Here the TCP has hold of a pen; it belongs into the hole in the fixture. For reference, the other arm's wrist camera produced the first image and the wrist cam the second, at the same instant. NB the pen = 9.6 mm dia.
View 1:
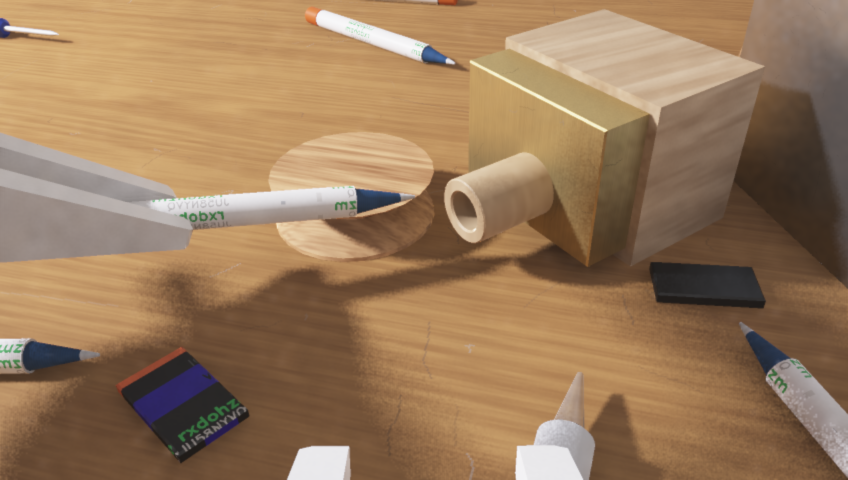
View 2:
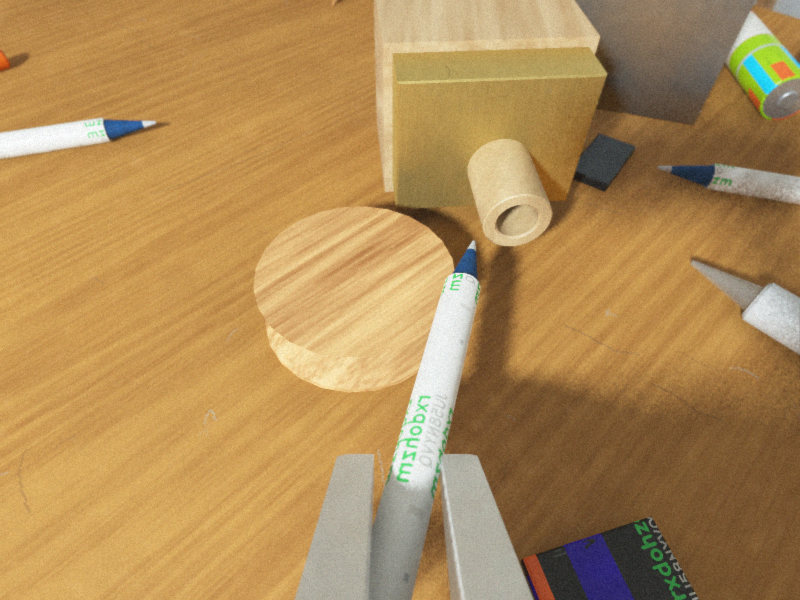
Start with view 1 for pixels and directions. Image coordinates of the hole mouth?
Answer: (463, 211)
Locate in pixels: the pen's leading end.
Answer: (414, 196)
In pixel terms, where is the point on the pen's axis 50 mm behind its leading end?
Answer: (252, 209)
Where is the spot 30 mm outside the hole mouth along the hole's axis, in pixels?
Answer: (380, 246)
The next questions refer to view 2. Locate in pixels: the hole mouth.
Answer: (517, 222)
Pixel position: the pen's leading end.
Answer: (473, 242)
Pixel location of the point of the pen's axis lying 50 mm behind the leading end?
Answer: (438, 378)
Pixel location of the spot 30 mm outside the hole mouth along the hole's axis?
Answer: (543, 299)
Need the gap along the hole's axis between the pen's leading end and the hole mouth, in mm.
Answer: 8.1 mm
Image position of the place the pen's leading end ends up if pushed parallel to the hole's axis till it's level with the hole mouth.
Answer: (468, 222)
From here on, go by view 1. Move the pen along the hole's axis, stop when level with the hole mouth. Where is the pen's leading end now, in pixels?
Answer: (435, 188)
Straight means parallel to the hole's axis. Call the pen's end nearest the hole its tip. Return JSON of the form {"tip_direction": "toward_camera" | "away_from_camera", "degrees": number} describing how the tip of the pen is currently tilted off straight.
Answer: {"tip_direction": "toward_camera", "degrees": 12.5}
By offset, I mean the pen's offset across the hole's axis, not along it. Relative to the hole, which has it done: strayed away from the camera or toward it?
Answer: away
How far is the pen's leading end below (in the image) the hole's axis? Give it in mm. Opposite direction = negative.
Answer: -10.1
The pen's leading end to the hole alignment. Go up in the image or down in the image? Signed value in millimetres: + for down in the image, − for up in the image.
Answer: 10.1
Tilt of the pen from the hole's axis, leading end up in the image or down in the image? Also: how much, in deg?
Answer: down, 16.6 degrees
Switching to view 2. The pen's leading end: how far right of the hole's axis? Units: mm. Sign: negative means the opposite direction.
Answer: -13.8
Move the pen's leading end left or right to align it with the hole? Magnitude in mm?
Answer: right, 13.8 mm
